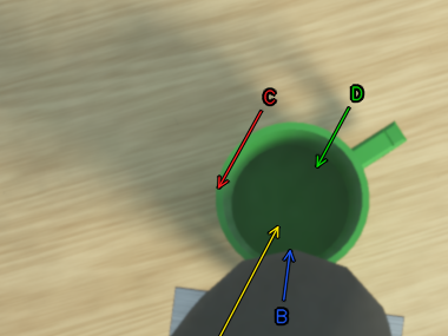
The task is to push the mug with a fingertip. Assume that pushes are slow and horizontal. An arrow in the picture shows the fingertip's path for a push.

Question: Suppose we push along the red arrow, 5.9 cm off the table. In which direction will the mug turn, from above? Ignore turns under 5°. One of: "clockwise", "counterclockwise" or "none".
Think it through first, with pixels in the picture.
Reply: The push goes from [261, 111] to [218, 187].
In the picture, it goes mostly down.
The center of mass is at [300, 196].
The push's line passes left of the center of mass.
Pushing down, left of the center of mass, turns it counterclockwise.
Answer: counterclockwise
